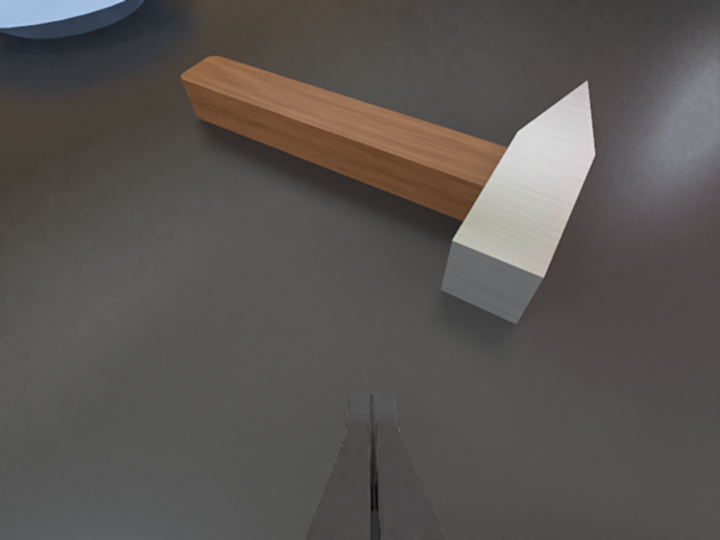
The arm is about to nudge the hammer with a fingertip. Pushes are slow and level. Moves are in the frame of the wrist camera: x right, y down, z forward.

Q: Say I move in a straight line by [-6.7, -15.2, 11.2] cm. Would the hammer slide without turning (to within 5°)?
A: No.
